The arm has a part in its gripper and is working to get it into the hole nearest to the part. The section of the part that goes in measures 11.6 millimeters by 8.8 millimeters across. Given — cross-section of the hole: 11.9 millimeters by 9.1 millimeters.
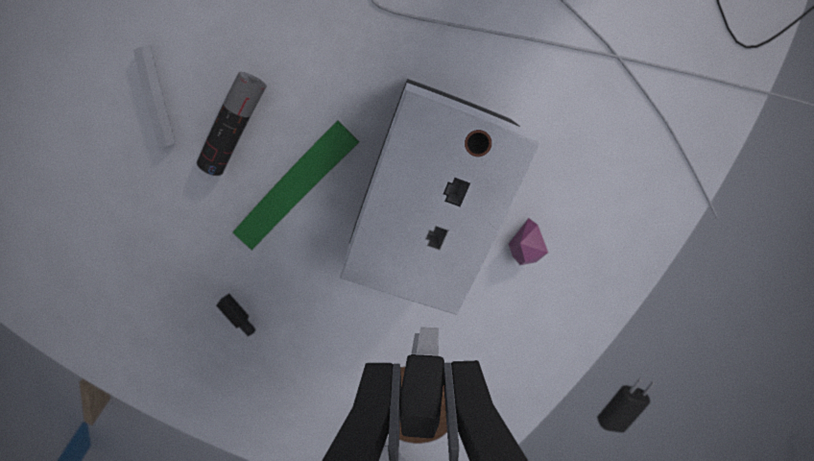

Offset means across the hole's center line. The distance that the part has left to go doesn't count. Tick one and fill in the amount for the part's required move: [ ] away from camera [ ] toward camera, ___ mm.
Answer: Toward camera, 3.0 mm
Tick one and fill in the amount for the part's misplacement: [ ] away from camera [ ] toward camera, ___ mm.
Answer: Away from camera, 3.0 mm
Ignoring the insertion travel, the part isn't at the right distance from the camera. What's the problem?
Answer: It's too far from the camera.
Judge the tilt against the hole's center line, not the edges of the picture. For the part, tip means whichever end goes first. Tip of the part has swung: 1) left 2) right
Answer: 2
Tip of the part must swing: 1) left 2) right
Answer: 1
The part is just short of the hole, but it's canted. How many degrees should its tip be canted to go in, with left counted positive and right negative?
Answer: +7.3°
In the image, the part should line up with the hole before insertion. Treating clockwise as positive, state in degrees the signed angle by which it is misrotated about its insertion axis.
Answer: -22.0°
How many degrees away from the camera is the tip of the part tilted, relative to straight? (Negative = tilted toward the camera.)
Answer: -5.1°
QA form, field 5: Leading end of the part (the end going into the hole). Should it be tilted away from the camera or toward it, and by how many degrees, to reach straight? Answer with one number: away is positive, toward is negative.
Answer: 5.1°
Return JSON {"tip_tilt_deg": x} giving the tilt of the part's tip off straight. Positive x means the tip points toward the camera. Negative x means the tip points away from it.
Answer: {"tip_tilt_deg": 5.1}
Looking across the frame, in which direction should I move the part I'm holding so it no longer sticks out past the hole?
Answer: To the right.
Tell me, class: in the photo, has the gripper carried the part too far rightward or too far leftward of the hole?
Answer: It has carried it too far leftward.
